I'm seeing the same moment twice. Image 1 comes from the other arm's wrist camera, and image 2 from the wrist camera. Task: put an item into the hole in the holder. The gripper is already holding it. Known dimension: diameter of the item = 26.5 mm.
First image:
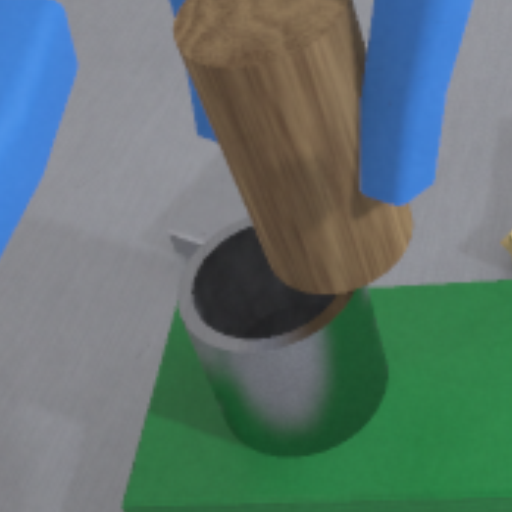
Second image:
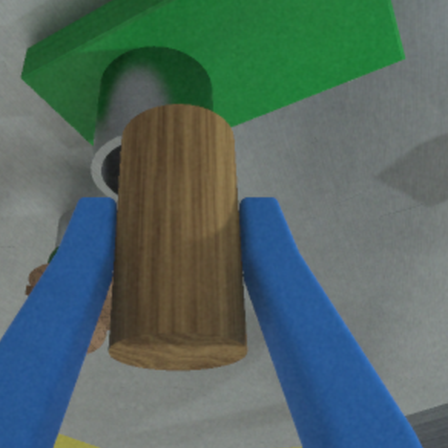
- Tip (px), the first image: [339, 233]
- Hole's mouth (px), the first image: [268, 276]
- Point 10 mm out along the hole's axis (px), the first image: [255, 236]
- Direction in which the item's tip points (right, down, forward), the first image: [0.20, 0.73, 0.65]
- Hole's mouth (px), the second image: [154, 174]
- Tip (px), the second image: [177, 143]
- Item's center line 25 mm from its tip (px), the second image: [177, 236]
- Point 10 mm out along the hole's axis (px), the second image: [153, 205]
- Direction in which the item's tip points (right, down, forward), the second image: [0.00, -0.89, 0.46]
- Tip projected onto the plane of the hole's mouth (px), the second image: [177, 139]
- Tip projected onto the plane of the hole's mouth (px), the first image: [340, 237]

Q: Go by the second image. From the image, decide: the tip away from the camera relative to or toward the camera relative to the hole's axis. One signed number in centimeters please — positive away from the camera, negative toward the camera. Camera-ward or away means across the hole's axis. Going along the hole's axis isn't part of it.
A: -1.31

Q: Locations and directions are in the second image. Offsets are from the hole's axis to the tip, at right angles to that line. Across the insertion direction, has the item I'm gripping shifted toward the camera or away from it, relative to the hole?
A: It has shifted toward the camera.

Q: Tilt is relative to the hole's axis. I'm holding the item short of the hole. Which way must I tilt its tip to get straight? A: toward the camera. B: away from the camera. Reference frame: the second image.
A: B

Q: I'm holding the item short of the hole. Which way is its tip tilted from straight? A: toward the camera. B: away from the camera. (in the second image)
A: A

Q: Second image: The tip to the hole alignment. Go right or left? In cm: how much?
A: 0.58 cm left
